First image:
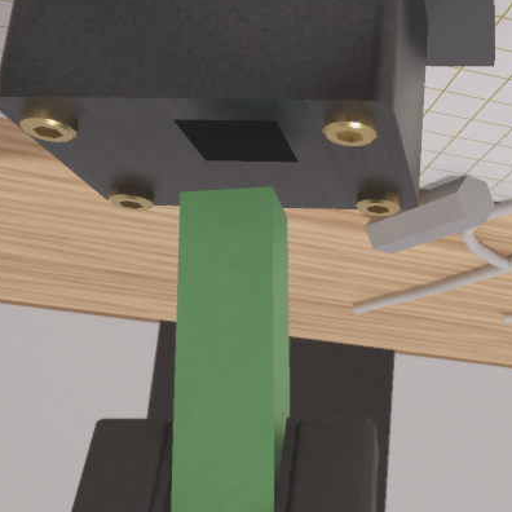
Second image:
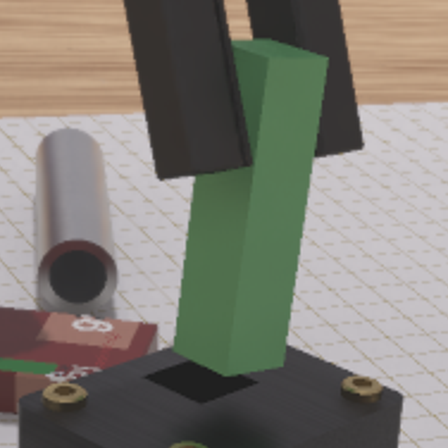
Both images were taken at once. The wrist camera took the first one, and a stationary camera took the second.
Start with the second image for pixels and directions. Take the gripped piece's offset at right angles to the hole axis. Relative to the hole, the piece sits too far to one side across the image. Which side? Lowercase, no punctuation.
right
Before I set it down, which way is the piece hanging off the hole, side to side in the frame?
Right
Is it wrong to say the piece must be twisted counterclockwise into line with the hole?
No
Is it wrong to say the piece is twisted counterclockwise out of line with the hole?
Yes
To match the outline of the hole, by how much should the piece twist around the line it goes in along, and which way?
Anticlockwise, 4°.
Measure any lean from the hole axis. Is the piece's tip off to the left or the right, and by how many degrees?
The left, 4°
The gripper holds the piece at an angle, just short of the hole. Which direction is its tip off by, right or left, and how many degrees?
Left, 4 degrees
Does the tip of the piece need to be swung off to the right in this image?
Yes.
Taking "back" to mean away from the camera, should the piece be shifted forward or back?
back
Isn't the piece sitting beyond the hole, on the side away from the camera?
No
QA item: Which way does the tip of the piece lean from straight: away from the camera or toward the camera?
The tip leans 5° toward the camera.
